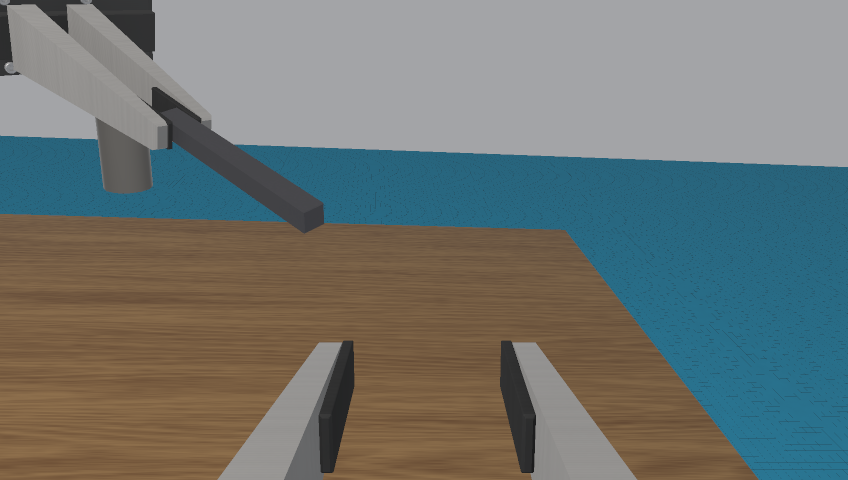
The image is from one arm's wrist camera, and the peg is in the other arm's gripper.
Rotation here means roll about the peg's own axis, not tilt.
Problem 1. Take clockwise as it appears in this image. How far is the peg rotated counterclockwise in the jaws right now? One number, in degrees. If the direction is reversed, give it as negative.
10
